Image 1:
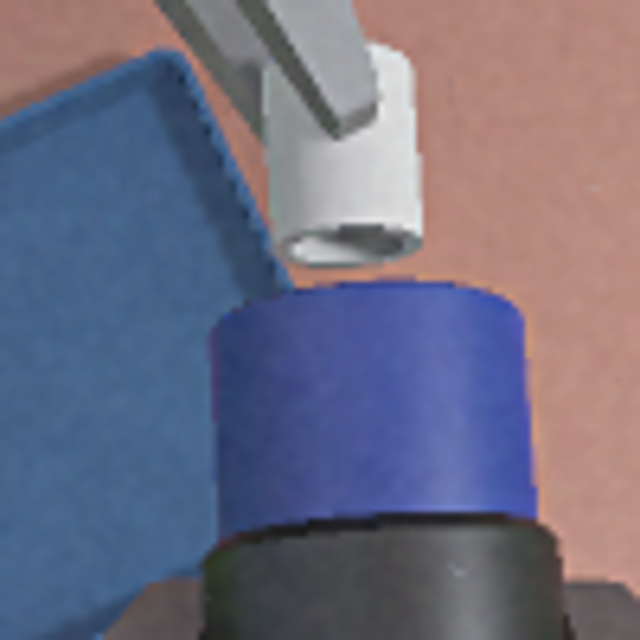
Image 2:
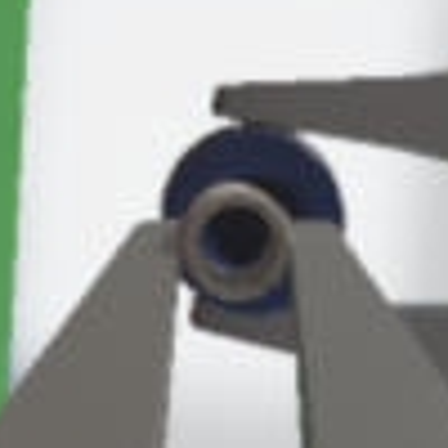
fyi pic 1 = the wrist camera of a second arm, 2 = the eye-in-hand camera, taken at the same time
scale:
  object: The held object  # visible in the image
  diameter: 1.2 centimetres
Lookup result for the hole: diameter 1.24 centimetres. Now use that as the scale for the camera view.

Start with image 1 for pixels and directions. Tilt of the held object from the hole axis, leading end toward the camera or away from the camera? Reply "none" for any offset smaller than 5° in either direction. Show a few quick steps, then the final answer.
Leading end at (348, 247)
10 mm back along its center line: (340, 124)
If it were straight, that would be at (340, 126)
The difference has a component of 2.4 px toward the camera
At about 5.22 px/mm, that's 2.4 / 5.22 = 0.5 mm
Its rear end leans asin(0.5 / 10) = 3° that way, so its leading end points away from the camera
So: none
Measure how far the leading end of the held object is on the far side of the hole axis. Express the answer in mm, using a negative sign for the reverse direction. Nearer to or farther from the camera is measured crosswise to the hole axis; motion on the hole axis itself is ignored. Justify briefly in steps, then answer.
Leading end at (348, 247), hole at (365, 327)
Gap along the axis ≈ 7.2 mm
Pushed straight in, it lands at (353, 337)
Its miss has a component of 9.0 px away from the camera
Scale that way ≈ 3.5 px/mm
Offset = 9.0 / 3.5 = 2.6 mm
So: 2.6
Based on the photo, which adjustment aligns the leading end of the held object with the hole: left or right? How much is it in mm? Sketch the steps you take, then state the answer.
Leading end at (348, 247), hole at (365, 327)
Gap along the axis ≈ 7.2 mm
Pushed straight in, it lands at (353, 337)
Its miss has a component of 12.7 px left
Scale that way ≈ 12.84 px/mm
Offset = 12.7 / 12.84 = 1.0 mm
So: right, 1.0 mm
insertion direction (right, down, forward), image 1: [0.06, 0.99, -0.10]
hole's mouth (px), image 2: (253, 223)
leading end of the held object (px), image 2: (232, 233)
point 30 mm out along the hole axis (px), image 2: (258, 245)
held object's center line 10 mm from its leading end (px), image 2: (236, 241)
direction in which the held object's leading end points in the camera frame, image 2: [-0.03, -0.08, 1.00]
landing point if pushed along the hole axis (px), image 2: (232, 228)
